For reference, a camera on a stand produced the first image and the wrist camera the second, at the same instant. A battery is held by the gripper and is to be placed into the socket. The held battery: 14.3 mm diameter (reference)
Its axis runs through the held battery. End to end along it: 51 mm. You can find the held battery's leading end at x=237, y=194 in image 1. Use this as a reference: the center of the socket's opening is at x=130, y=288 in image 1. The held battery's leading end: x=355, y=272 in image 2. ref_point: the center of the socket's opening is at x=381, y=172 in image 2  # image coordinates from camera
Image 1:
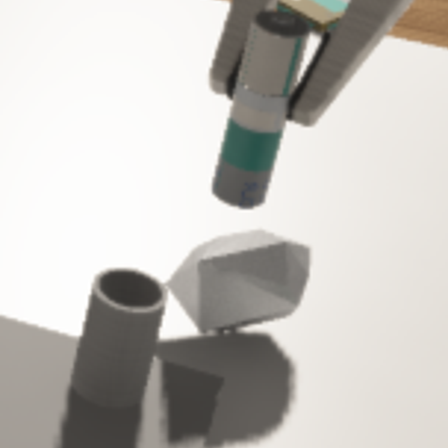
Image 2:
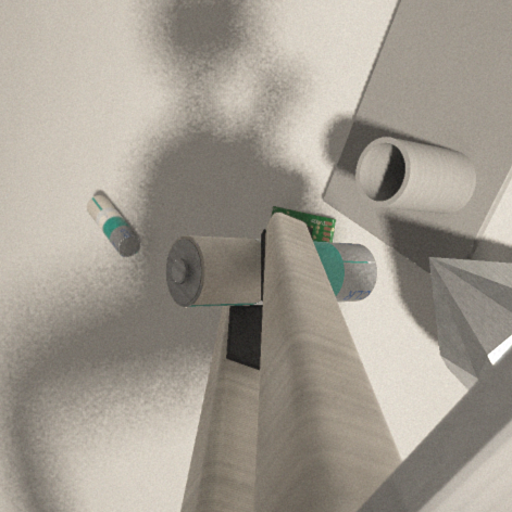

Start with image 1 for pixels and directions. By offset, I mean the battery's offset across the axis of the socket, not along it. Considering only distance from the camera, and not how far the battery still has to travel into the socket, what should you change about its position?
Move it closer to the camera
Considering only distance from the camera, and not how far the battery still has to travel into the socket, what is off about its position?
It is too far from the camera
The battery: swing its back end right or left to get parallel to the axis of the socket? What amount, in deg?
0°
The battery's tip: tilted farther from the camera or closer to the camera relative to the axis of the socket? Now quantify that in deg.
0°
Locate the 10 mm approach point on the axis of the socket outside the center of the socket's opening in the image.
x=137, y=256
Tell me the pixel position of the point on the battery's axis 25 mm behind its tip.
x=259, y=110
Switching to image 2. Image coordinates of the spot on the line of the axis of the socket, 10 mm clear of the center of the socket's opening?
x=357, y=168
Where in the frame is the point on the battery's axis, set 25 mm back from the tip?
x=278, y=271
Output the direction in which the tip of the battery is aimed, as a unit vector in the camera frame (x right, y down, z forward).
[0.79, 0.02, 0.61]
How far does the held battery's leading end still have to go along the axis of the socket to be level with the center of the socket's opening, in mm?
21.5 mm
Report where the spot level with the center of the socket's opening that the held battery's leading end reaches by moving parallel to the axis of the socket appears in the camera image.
x=411, y=272
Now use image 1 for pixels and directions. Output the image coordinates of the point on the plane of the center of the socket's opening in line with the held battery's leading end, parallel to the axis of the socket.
x=219, y=263
